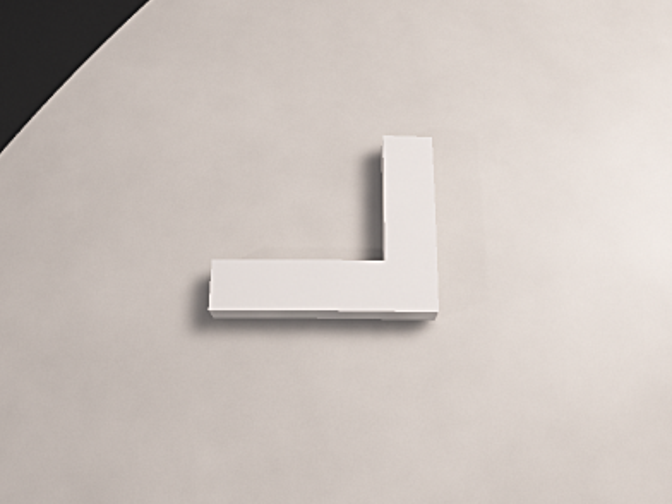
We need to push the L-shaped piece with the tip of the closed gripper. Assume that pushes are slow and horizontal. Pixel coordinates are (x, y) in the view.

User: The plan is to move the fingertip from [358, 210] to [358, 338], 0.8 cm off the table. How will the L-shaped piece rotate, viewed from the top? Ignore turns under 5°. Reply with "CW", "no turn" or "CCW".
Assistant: no turn
